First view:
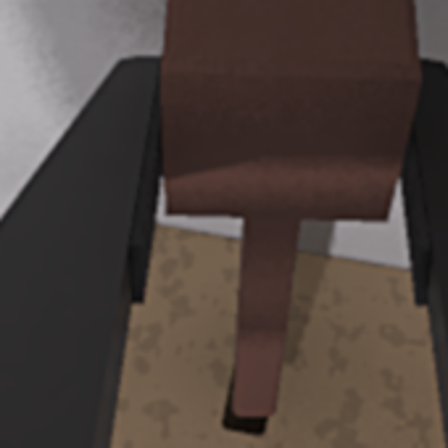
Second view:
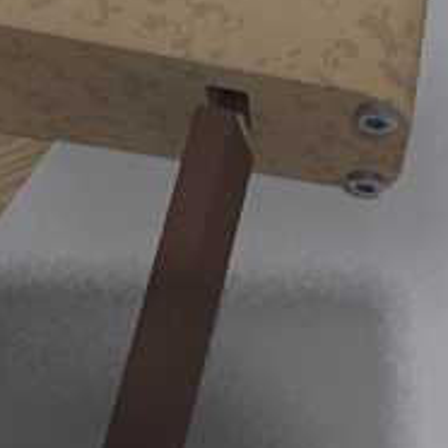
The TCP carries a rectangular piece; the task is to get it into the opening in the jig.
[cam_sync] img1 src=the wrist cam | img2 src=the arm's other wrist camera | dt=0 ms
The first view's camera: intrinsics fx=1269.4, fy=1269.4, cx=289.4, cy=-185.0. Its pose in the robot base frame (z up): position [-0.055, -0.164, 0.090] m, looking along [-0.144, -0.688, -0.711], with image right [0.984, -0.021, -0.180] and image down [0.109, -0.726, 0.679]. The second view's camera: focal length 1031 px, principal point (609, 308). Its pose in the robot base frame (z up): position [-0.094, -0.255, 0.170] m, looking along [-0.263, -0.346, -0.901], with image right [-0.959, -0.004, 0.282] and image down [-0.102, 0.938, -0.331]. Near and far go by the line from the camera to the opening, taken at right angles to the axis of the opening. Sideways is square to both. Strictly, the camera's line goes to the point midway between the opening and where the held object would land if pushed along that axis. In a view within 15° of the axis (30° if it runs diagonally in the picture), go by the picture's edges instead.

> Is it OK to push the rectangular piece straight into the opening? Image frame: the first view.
Not yet. Tilt the rectangular piece's tail end 2° left, pivoting on its leading end. Twist it 10° clockwise, as seen from its tail end. Move the rectangular piece 1.1 mm toward the camera. Then guide it straight in.
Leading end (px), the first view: (255, 358)
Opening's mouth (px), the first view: (254, 374)
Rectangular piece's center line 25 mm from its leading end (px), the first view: (263, 277)
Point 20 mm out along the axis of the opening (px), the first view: (254, 308)
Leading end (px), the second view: (226, 133)
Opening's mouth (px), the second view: (229, 114)
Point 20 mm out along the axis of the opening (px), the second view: (205, 231)
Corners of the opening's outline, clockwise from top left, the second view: (204, 84), (248, 92), (251, 142), (211, 135)
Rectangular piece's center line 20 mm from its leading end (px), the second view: (196, 248)
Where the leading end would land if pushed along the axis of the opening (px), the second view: (229, 118)
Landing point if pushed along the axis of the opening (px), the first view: (255, 366)

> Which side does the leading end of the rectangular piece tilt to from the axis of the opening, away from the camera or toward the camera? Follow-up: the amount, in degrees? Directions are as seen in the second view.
Away, 1°

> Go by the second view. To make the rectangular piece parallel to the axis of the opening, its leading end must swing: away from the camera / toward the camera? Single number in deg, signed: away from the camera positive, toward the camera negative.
-1
